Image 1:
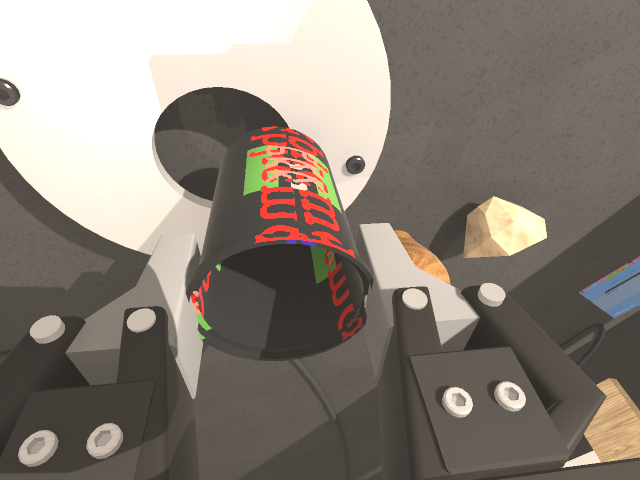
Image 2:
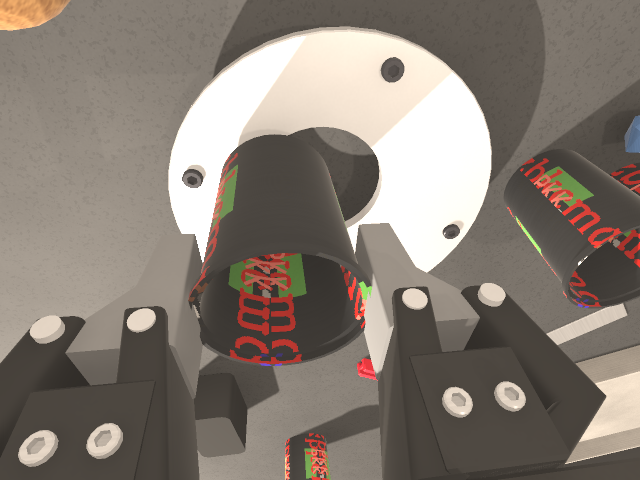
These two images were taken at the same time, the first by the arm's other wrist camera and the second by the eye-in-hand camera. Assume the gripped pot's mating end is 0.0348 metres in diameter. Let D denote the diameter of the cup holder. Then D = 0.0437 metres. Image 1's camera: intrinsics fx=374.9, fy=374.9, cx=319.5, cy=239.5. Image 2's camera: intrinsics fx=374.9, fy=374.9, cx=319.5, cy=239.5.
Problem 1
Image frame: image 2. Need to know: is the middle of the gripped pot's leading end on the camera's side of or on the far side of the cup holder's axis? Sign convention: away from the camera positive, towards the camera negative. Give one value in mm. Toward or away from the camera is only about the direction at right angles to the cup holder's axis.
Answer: -6
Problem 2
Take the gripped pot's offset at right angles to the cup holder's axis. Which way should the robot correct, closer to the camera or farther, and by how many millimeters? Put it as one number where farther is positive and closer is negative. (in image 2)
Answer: +6 mm
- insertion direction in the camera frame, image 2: [-0.09, -0.65, 0.76]
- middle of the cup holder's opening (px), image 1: [226, 156]
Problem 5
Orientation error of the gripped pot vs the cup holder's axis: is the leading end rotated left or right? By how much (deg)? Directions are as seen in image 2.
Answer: left, 1°
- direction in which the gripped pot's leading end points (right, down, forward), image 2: [-0.12, -0.67, 0.74]
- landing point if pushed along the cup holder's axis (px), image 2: [276, 175]
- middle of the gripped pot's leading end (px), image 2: [276, 184]
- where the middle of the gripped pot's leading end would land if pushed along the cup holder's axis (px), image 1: [274, 168]
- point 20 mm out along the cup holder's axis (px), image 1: [224, 194]
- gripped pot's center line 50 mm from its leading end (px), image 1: [283, 302]
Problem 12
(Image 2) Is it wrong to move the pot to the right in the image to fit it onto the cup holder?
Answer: No
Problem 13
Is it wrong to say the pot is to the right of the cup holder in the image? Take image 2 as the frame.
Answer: Yes
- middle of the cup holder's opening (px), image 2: [319, 187]
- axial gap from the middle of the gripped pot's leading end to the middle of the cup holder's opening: 6 mm
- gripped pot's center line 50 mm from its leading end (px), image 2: [283, 308]
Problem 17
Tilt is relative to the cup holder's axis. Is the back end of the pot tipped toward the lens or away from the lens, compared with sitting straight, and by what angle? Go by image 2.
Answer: Away from the lens, 2°
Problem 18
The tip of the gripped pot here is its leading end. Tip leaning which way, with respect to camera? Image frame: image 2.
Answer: Toward the camera.
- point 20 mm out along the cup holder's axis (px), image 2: [325, 222]
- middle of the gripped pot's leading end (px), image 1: [275, 178]
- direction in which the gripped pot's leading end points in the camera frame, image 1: [-0.12, -0.67, 0.74]
